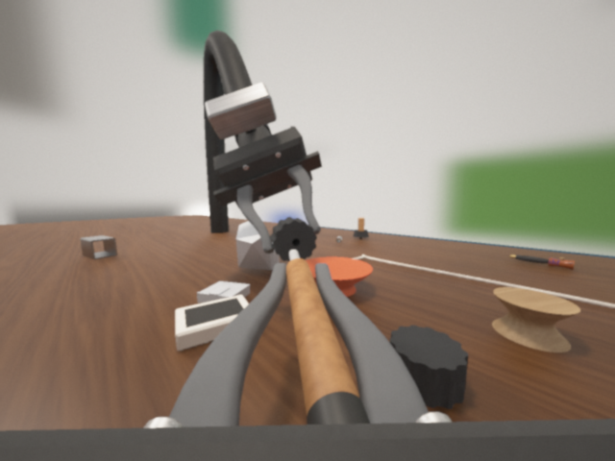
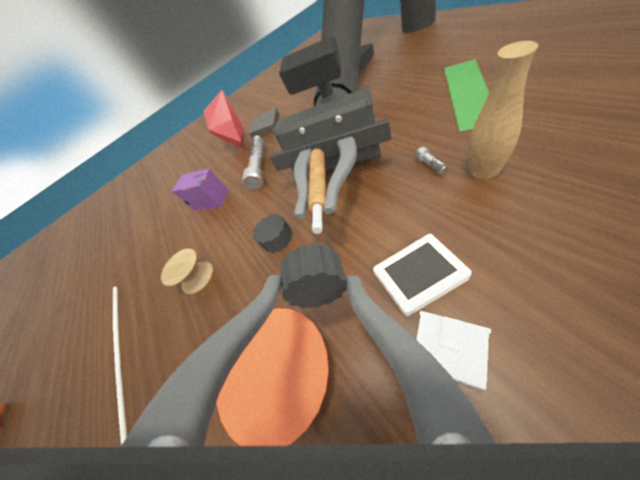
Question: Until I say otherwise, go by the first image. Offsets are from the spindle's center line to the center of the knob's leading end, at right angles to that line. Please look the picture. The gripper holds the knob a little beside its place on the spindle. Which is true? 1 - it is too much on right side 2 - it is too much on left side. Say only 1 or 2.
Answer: 1
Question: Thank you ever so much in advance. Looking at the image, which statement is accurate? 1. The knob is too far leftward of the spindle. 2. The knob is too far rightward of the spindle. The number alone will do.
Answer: 2
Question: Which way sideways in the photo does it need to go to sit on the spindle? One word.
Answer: left
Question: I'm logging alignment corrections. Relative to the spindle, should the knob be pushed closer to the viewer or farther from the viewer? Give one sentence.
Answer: It should be pushed closer to the viewer.
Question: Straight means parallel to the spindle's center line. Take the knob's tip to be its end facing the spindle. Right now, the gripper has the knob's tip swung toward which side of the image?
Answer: Right
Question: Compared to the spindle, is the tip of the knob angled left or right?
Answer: Right.
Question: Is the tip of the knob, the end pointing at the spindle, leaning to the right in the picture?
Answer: Yes
